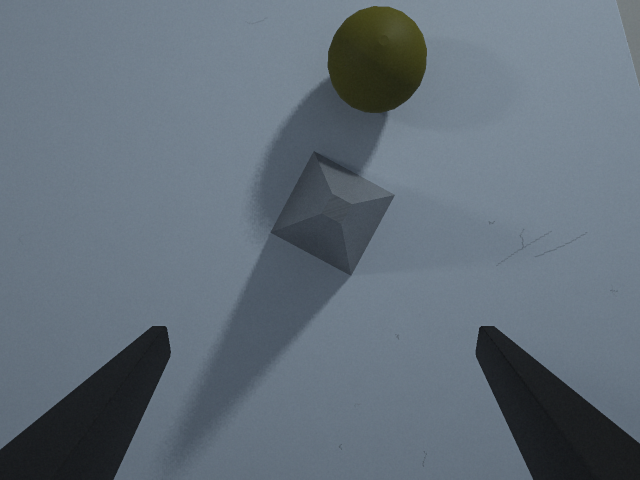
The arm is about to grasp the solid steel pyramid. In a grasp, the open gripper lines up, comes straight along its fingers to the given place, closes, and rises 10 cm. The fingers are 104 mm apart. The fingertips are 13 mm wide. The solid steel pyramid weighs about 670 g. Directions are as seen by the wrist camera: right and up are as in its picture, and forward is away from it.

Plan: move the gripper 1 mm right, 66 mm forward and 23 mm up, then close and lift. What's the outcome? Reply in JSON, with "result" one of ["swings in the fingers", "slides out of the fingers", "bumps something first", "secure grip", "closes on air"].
{"result": "closes on air"}
